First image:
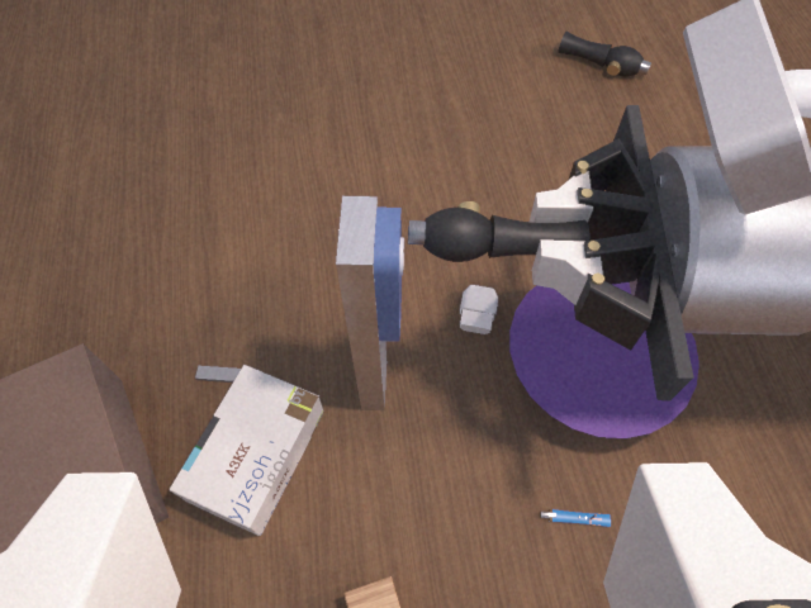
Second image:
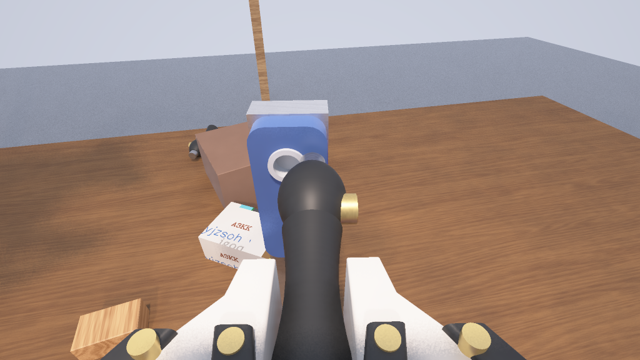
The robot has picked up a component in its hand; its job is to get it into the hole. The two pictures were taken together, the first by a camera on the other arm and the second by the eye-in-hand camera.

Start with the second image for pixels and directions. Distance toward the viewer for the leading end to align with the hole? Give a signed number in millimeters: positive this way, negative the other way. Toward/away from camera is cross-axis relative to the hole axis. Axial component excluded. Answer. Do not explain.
-4.2
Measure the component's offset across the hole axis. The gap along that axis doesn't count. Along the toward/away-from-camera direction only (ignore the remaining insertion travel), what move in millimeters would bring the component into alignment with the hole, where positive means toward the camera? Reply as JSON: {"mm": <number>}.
{"mm": -4.2}
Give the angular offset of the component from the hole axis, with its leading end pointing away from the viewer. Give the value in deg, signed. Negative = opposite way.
-3
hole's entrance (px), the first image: (403, 256)
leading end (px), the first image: (408, 232)
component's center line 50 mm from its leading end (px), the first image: (525, 238)
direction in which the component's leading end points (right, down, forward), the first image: [-1.00, -0.05, -0.03]
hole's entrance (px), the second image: (287, 167)
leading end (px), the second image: (312, 162)
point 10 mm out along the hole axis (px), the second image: (285, 181)
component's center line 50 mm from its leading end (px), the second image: (312, 273)
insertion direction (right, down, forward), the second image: [-0.01, -0.60, 0.80]
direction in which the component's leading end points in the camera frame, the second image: [-0.02, -0.64, 0.77]
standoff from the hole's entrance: 1.8 mm
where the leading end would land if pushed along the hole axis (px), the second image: (312, 160)
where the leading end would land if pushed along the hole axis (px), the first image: (404, 232)
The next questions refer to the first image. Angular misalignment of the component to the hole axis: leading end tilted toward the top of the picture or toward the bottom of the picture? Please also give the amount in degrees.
up, 2°
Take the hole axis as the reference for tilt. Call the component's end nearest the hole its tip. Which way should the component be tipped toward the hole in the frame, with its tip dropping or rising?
dropping
